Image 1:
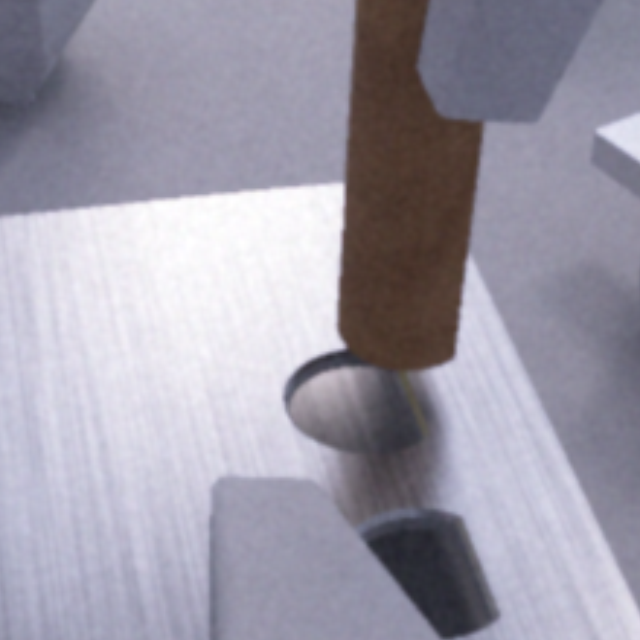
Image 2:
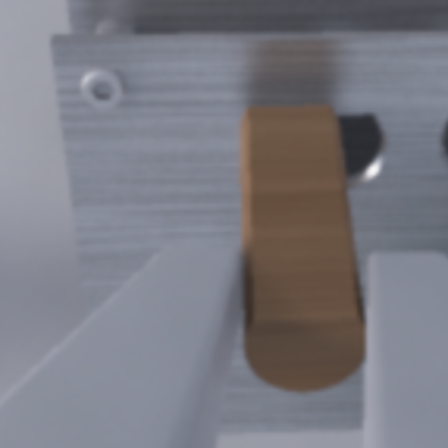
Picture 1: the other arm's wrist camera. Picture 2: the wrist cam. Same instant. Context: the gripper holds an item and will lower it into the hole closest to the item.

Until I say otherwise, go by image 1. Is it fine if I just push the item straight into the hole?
Not yet. Swing the item's back end 3° away from the camera, pivoting on its tip. Shift the item 2.8 mm left and 5.7 mm towards the camera. Then slide it straight in.
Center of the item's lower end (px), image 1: (403,325)
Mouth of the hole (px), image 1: (364,399)
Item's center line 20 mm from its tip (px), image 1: (422,127)
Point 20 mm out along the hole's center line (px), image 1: (377,198)
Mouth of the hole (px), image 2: (330,144)
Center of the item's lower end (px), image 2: (289,130)
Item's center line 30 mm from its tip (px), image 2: (302,295)
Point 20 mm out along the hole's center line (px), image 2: (333,245)
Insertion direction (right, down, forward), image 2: [-0.06, -0.53, 0.84]
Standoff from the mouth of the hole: 3.6 mm
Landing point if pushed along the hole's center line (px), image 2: (289,114)
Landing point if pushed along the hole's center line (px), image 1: (400,357)
